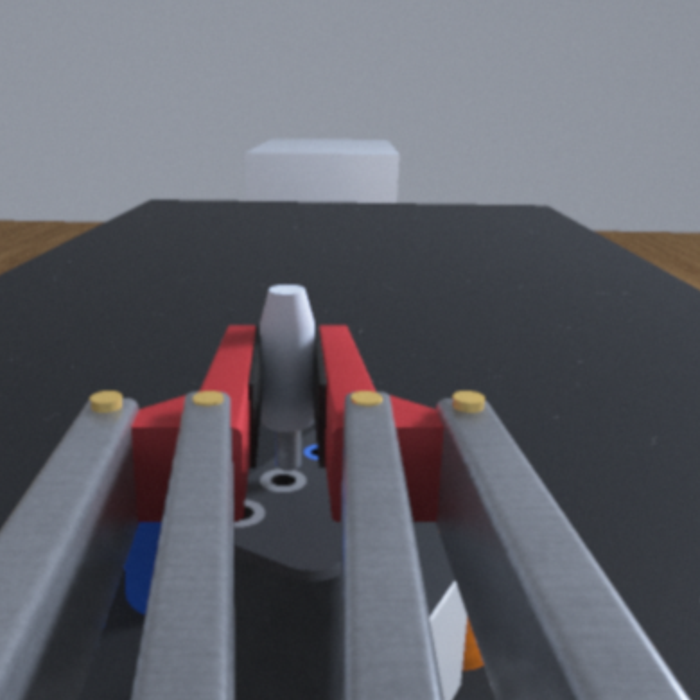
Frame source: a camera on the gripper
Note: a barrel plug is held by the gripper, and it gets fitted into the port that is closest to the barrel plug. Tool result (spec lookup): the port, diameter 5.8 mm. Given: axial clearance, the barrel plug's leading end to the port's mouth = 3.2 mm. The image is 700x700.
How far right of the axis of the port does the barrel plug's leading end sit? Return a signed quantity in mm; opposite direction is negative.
+1

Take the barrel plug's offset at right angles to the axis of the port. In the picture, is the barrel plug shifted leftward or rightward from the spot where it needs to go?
It's shifted rightward.

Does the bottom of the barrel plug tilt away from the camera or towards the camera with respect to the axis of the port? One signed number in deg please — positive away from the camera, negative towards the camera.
+1

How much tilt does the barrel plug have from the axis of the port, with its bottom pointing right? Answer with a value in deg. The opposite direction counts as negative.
+1

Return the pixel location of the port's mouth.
(283, 480)

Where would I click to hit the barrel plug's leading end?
(288, 466)

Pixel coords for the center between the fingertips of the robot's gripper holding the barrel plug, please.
(287, 361)

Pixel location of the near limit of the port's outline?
(283, 487)

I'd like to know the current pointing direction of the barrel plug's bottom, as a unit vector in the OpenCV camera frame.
[0.01, 0.94, 0.33]

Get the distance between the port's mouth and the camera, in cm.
16.1 cm

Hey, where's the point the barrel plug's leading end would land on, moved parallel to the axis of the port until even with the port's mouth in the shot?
(288, 480)
